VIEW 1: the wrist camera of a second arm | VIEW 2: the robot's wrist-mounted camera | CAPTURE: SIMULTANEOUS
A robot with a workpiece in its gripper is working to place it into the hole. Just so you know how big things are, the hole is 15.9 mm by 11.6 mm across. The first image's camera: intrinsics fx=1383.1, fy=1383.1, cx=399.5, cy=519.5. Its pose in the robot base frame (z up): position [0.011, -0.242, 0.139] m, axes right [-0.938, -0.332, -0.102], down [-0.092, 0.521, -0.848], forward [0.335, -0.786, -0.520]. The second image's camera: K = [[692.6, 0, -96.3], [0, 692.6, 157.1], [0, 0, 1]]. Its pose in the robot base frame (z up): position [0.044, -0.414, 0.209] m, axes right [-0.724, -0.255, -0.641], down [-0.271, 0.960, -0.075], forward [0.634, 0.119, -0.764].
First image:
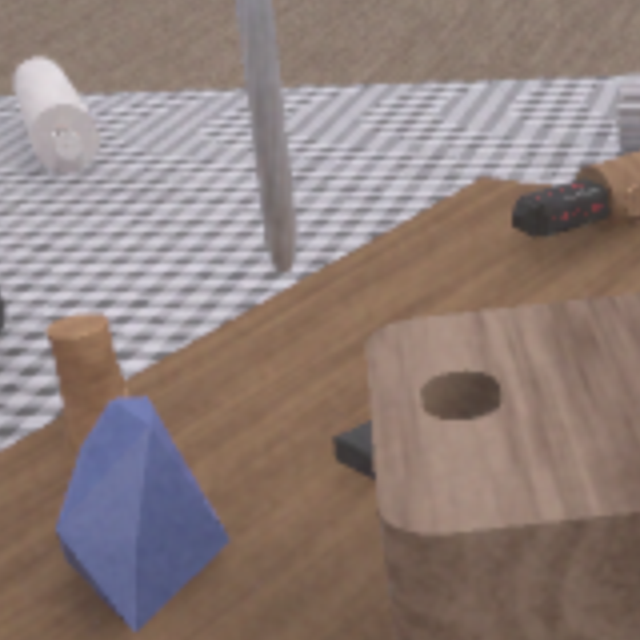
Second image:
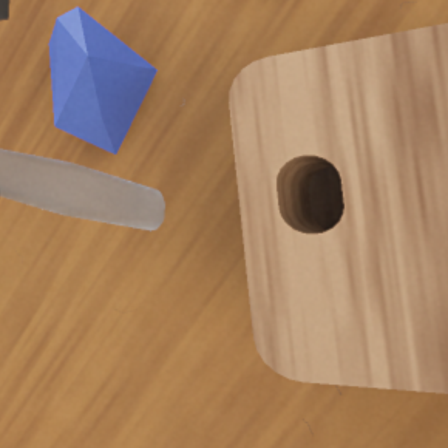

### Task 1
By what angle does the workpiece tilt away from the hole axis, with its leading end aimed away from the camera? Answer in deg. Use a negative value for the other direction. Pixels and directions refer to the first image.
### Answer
-4

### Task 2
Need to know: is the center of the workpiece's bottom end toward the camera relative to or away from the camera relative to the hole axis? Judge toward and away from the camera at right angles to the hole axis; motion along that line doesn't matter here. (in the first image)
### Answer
toward

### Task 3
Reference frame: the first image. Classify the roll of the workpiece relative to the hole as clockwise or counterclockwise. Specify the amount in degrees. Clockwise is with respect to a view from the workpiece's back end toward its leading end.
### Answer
clockwise, 8 degrees

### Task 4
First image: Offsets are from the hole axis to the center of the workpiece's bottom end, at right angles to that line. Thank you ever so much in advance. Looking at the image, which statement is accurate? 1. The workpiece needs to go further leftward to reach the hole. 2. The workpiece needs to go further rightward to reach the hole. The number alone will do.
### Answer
2

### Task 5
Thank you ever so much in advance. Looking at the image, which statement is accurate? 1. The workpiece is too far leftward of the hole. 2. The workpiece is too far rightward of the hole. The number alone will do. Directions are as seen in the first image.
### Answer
1
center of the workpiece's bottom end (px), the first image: (285, 267)
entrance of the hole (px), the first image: (461, 395)
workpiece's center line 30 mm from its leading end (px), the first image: (257, 33)
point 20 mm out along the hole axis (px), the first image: (449, 264)
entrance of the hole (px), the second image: (309, 194)
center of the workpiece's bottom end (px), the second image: (159, 211)
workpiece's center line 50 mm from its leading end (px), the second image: (39, 182)
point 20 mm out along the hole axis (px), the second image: (287, 190)
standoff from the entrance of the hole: 23.2 mm
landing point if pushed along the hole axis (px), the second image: (196, 213)
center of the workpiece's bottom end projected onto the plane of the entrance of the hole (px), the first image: (308, 419)
